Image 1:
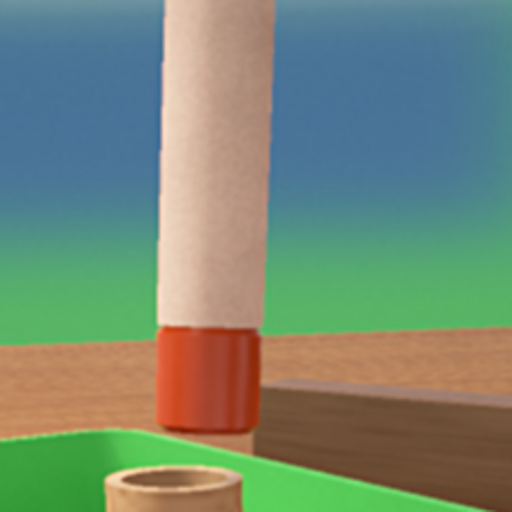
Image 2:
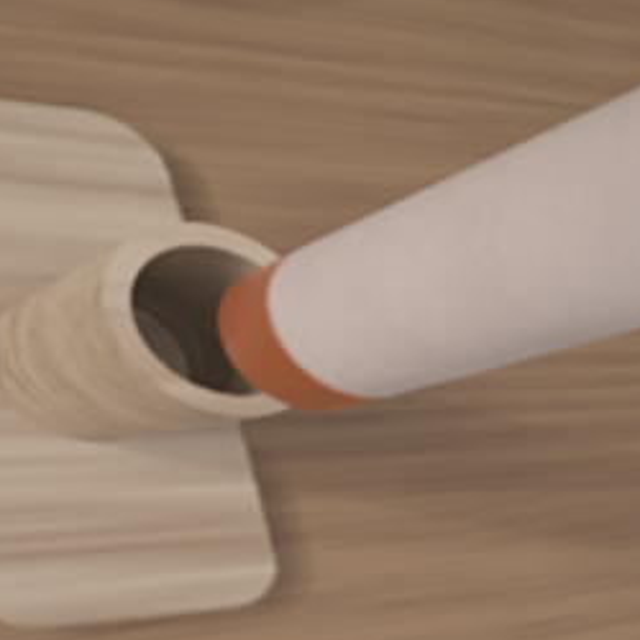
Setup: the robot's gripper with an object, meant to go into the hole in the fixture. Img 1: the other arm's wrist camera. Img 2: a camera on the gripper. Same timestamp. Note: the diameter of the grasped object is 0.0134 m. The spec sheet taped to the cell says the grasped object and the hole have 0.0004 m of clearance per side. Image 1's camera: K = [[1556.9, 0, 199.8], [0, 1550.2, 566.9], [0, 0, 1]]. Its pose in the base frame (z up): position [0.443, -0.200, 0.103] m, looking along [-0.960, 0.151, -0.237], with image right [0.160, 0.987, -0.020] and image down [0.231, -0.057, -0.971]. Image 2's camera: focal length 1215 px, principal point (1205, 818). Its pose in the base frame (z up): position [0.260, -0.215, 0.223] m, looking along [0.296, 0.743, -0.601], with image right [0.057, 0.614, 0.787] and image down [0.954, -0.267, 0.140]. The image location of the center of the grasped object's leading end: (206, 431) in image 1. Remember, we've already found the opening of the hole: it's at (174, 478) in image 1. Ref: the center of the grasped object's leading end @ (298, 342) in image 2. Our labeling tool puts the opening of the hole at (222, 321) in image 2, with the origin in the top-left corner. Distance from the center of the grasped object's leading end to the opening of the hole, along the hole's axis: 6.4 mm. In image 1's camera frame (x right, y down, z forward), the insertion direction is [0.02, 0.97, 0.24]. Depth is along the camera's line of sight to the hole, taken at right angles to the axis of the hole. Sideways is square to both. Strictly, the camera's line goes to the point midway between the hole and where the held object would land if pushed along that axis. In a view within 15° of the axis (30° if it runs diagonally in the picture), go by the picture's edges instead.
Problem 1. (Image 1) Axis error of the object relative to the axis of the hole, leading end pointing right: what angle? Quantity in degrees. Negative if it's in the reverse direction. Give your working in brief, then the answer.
Leading end at (206, 431)
50 mm back along its center line: (219, 27)
If it were straight, that would be at (199, 24)
The difference has a component of 20.7 px right
At about 8.18 px/mm, that's 20.7 / 8.18 = 2.5 mm
Its tail end leans asin(2.5 / 50) = 3° that way, so its leading end points left
Answer: -3
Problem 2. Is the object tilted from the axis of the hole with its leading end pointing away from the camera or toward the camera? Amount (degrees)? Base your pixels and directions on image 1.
Toward, 3°
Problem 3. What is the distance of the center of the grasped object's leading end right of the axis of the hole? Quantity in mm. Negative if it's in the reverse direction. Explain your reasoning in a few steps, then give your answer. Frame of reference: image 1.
Leading end at (206, 431), hole at (174, 478)
Gap along the axis ≈ 6.4 mm
Pushed straight in, it lands at (207, 480)
Its miss has a component of 33.6 px right
Scale that way ≈ 7.66 px/mm
Offset = 33.6 / 7.66 = 4.4 mm
Answer: 4.4
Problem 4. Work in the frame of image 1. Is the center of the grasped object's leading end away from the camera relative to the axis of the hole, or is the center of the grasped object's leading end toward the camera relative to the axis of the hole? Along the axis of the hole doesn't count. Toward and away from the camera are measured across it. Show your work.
Image 1: leading end at (206, 431), hole at (174, 478)
Image 2: leading end at (298, 342), hole at (222, 321)
Let g be the gap along the axis, d the offset away from image 1's camera, and s the offset to the right in image 1
s ≈ 4.4 mm
In image 1 it looks 6.0 mm out along the axis: 0.98 g + 0.18 d = 6.0
In image 2 it looks 3.7 mm across the axis (down is positive): -0.86 d + 0.5 s = 3.7
Solving: g = 6.4 mm, d = -1.7 mm
Answer: Toward
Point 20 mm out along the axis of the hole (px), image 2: (289, 298)
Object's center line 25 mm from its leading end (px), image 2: (410, 301)
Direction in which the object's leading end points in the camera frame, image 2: [-0.82, -0.08, 0.57]
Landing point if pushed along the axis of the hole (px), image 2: (277, 348)
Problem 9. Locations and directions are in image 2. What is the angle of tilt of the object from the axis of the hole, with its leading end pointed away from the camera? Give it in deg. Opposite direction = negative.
-4
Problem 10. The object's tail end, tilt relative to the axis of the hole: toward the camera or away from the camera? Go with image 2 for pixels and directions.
Away
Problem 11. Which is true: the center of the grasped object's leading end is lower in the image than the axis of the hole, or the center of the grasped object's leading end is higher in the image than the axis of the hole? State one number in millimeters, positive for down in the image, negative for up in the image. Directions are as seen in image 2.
3.6
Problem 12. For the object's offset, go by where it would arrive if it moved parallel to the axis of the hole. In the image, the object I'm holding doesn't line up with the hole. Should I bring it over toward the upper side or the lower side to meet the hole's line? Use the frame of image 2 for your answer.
upper
